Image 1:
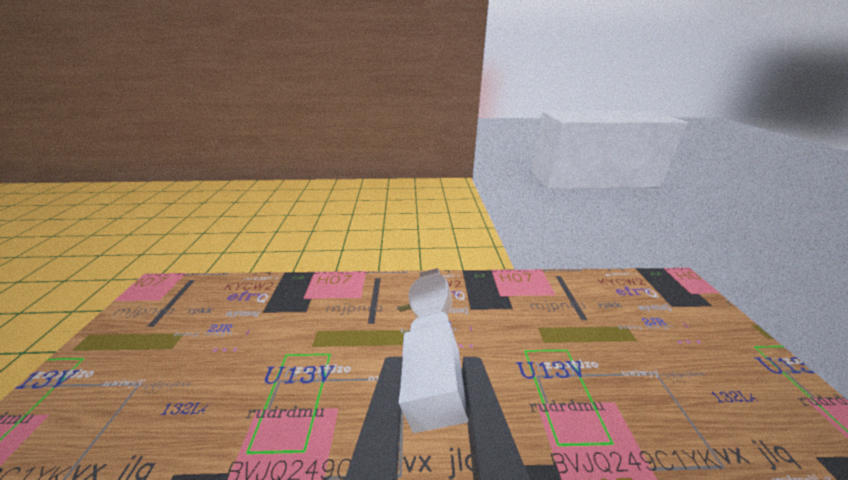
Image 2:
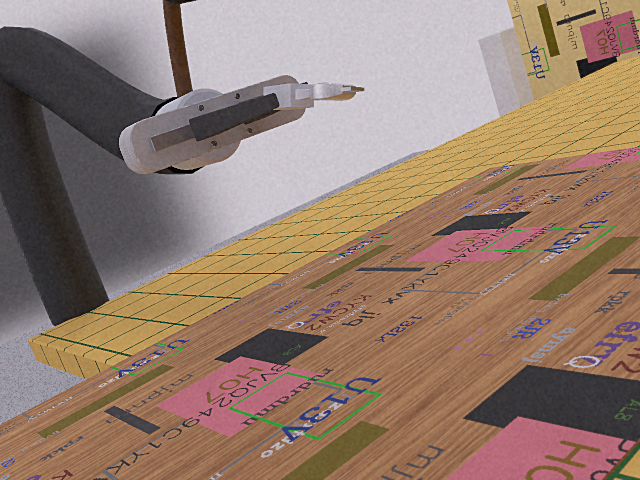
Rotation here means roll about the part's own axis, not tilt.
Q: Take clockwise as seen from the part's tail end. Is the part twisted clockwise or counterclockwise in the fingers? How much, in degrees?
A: counterclockwise, 17°
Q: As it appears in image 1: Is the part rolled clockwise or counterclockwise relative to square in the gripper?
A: counterclockwise
